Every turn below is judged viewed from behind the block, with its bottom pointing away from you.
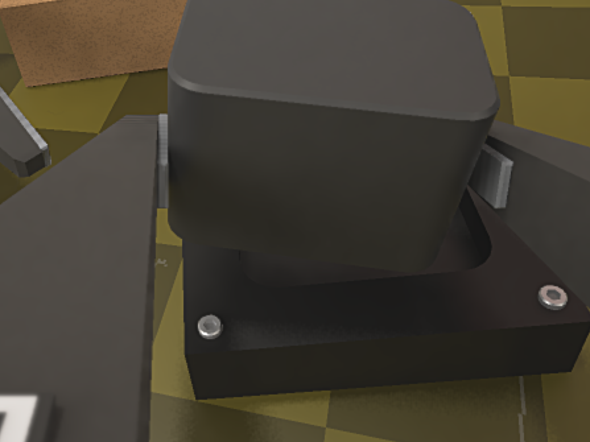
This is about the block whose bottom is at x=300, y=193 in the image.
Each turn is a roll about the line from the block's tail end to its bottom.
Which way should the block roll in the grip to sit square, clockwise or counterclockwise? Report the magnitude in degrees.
Counterclockwise, 9.9 deg

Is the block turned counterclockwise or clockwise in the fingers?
Clockwise
